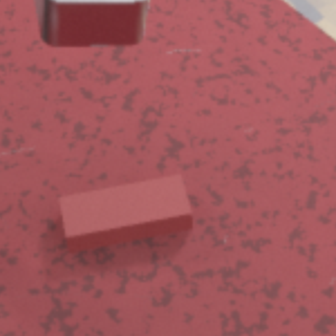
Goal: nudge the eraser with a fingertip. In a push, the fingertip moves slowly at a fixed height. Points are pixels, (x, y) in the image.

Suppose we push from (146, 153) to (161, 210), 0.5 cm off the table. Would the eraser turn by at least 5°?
Yes.
